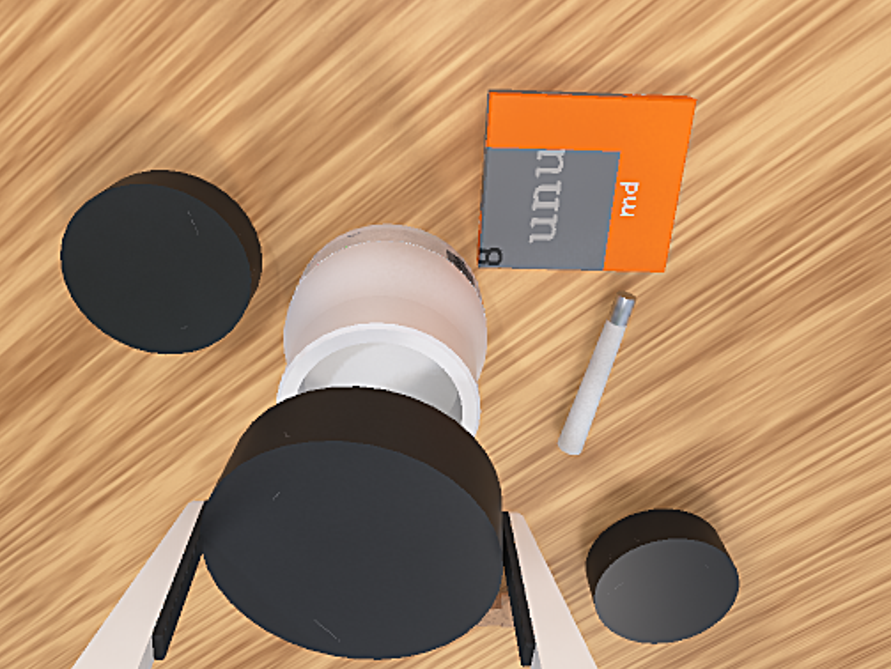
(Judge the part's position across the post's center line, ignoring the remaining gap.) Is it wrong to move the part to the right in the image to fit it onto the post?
No
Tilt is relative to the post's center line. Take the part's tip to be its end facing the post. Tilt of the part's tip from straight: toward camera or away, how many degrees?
Toward, 3°
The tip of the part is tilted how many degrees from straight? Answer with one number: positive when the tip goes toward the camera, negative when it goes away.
+3°
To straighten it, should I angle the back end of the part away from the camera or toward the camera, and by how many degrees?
Toward the camera, 3 degrees
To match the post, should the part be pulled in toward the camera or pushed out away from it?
Pushed out
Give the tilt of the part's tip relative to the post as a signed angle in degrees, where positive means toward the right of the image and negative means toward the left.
+5°
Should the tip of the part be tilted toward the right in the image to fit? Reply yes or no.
no
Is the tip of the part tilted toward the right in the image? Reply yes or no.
yes
